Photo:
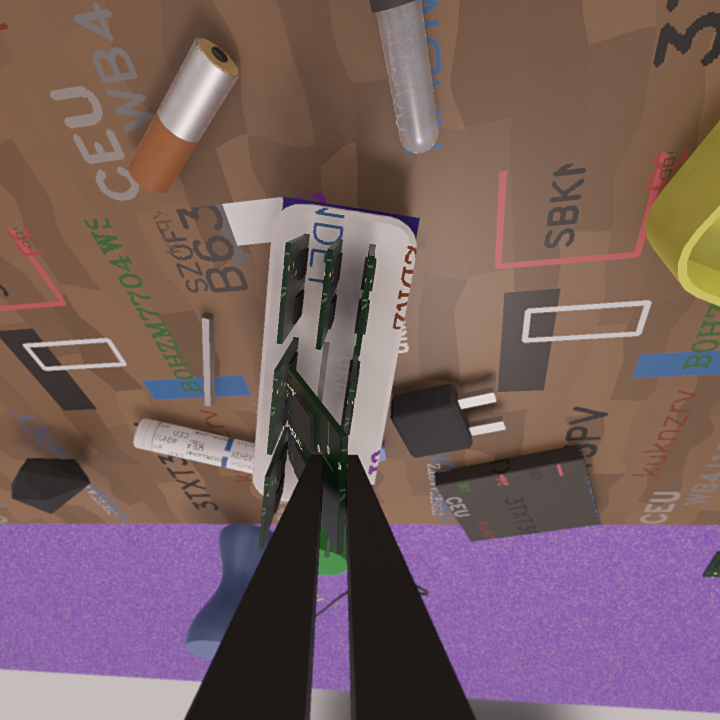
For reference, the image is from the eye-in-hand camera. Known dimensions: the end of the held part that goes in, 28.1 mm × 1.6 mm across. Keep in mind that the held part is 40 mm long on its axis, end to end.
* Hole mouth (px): (322, 378)
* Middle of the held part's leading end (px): (290, 413)
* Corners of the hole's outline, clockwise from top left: (323, 341), (329, 342), (320, 413), (314, 412)
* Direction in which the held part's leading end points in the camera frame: [-0.40, -0.33, 0.86]
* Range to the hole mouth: 17.0 cm
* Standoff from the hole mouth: 43.1 mm
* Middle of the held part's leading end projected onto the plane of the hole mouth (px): (310, 362)
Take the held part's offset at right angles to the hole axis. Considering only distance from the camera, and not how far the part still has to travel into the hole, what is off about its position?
It is too close to the camera
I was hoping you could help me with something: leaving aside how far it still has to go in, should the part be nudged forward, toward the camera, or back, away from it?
back
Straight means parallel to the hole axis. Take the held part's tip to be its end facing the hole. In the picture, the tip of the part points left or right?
left
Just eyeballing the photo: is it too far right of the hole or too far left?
It's too far left.
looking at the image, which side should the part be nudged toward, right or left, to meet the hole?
right
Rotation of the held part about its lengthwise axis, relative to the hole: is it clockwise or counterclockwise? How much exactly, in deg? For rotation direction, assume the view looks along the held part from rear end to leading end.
5.8 deg counterclockwise
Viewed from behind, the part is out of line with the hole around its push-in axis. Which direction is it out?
Counterclockwise
